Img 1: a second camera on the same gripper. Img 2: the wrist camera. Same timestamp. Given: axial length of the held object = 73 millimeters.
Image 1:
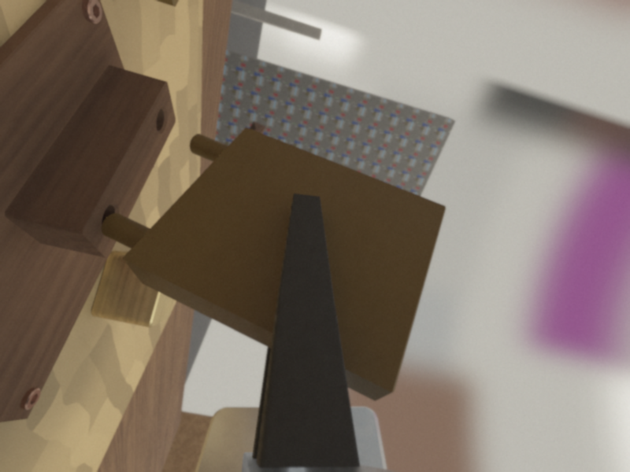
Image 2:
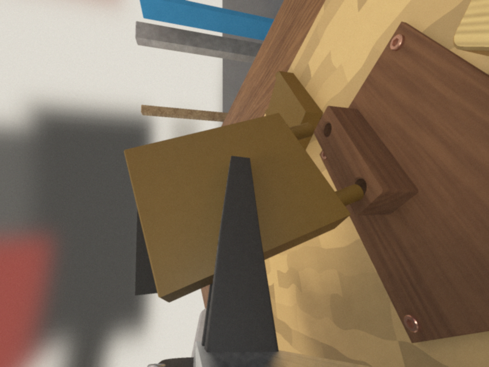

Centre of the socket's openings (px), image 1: (138, 165)
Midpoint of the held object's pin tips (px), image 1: (157, 179)
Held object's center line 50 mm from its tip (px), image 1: (326, 254)
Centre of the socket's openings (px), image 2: (341, 155)
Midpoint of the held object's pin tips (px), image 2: (332, 157)
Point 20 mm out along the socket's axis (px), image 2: (297, 153)
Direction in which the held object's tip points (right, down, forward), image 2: [0.91, -0.30, 0.30]
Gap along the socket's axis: 5.6 mm
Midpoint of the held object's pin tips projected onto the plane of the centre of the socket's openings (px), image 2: (344, 158)
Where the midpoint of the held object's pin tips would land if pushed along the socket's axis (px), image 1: (135, 173)
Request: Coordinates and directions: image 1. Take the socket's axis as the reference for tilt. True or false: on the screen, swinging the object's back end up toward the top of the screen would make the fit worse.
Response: False
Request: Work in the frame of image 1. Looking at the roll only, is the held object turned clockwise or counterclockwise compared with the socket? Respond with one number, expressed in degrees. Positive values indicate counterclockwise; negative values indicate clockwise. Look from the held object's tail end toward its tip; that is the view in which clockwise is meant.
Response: -6
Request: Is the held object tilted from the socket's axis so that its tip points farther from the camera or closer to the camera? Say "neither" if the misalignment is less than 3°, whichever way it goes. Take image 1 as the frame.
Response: Farther
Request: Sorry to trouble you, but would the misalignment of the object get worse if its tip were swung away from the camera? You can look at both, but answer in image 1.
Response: Yes
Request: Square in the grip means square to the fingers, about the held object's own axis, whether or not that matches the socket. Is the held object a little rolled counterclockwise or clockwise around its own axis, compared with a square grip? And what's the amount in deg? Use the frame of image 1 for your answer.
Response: Counterclockwise, 1°
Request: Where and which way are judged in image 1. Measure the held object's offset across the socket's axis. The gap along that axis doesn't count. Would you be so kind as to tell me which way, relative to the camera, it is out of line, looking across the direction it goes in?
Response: Toward the camera
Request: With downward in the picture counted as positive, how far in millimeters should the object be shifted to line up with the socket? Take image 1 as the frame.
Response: -2.5 mm
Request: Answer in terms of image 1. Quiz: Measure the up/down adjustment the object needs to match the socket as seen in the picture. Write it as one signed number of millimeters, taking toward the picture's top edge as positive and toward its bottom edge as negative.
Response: +2.5 mm
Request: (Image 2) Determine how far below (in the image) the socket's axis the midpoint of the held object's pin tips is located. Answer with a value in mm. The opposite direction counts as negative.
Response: 1.2
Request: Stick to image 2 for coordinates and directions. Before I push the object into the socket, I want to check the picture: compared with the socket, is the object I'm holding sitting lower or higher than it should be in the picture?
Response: lower
